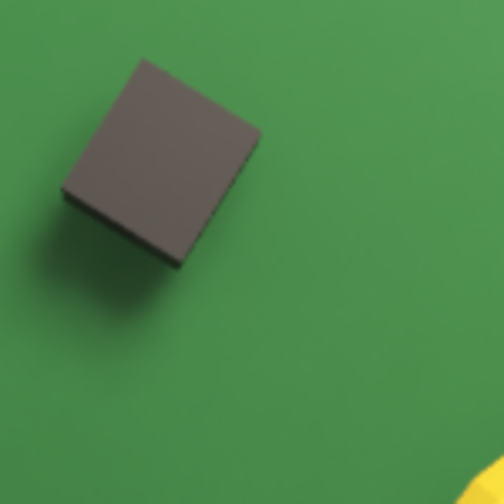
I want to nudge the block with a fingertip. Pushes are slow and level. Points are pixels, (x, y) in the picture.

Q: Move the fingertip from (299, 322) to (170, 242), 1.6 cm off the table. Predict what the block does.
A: It slides, and turns clockwise by about 30° (seen from above).

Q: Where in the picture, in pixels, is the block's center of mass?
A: (160, 166)

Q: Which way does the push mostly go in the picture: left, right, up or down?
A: left
